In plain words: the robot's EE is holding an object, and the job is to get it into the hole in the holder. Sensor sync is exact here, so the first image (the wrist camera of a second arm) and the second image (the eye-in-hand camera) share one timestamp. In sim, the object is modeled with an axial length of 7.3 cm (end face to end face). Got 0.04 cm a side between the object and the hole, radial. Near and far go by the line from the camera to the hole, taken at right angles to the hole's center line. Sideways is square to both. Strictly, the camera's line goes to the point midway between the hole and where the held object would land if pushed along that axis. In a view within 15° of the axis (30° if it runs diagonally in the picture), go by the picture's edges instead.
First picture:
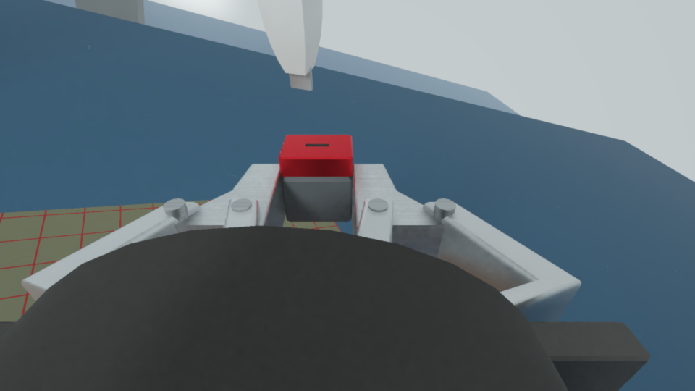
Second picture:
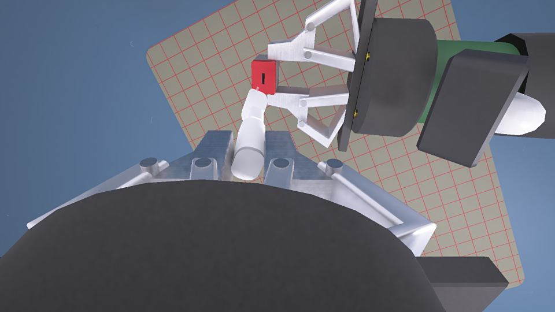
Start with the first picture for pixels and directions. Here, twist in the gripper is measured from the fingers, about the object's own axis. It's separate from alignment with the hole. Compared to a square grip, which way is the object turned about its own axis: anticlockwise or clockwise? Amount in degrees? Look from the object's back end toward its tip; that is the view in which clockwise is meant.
21° clockwise

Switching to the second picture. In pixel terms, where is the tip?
[256, 91]

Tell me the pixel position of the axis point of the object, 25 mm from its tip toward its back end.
[254, 109]

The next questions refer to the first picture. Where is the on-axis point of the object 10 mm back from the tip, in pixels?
[297, 49]

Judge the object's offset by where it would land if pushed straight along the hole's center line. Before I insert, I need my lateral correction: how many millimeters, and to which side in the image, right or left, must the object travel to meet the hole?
3.2 mm, right

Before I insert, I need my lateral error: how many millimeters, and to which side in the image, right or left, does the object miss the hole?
3.2 mm, left

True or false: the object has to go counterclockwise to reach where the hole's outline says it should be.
True.

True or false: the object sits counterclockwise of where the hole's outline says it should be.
False.

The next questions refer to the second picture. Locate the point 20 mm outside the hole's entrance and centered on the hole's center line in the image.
[257, 88]

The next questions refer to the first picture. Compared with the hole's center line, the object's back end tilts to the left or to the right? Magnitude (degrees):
3° left

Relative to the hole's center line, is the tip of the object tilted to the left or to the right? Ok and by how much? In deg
3° right

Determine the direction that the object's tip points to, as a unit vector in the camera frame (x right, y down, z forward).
[0.03, 0.72, 0.69]

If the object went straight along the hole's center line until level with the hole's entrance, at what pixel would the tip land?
[305, 142]

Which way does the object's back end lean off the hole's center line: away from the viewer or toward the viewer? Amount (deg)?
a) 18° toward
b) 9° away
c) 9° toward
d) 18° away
c

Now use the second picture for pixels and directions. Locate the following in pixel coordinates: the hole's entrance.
[263, 78]

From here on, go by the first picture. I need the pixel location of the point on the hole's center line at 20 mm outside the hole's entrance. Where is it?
[313, 73]

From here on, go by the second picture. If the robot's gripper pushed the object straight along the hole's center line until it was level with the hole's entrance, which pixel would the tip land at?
[260, 83]

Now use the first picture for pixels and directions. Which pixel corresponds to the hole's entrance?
[317, 145]

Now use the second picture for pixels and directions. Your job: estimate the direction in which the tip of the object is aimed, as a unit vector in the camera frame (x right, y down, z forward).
[-0.01, -0.56, 0.83]

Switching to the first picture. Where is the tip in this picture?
[302, 88]

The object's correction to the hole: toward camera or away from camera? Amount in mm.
Toward camera, 1.8 mm.

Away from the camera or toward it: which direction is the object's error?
Away from the camera.

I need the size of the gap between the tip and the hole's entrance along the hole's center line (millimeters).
15.9
